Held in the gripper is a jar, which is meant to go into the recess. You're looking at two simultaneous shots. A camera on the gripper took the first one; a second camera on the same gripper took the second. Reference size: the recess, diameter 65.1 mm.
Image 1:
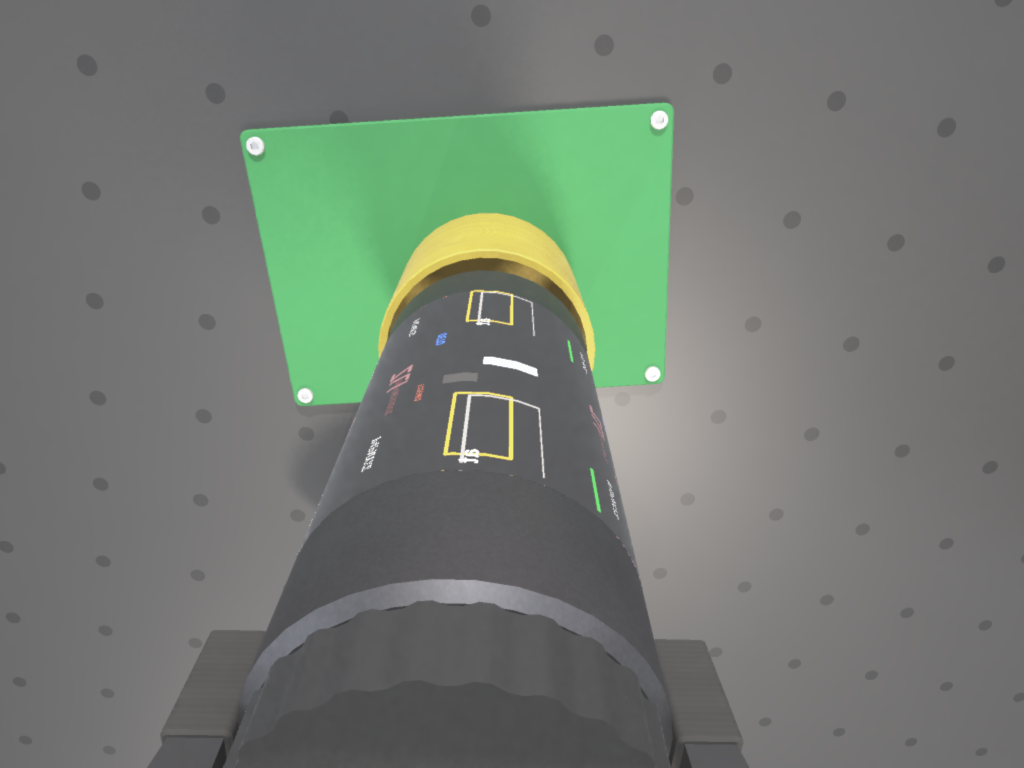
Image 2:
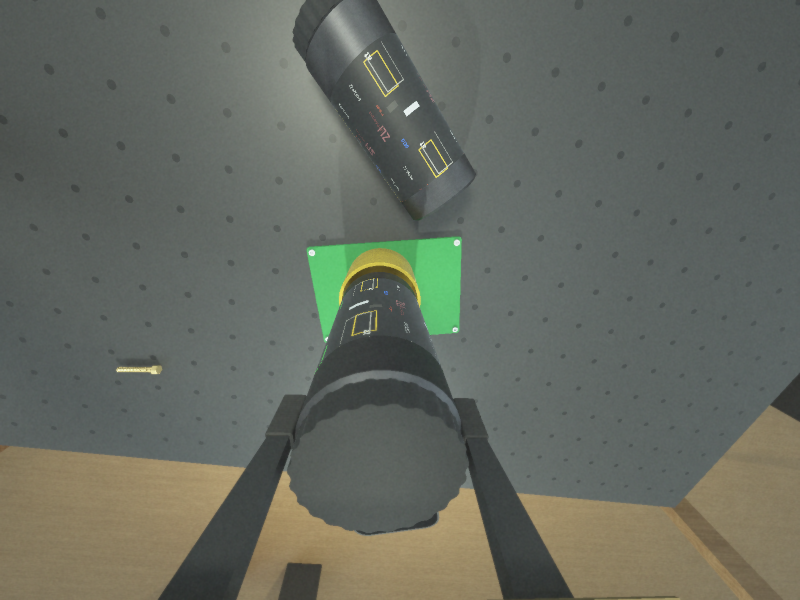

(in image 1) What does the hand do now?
It's lined up and straight, so slide it straight in.
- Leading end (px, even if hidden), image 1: (486, 365)
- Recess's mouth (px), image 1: (487, 356)
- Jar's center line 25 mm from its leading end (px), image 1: (483, 402)
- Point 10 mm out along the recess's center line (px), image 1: (486, 368)
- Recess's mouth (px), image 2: (380, 302)
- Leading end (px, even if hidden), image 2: (379, 307)
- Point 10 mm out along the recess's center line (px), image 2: (379, 307)
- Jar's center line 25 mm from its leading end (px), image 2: (379, 320)
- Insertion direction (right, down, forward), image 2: [-0.05, -0.38, 0.92]
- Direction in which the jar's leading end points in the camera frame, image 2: [-0.07, -0.35, 0.93]
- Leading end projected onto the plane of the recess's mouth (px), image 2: (380, 303)
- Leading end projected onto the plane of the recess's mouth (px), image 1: (487, 353)
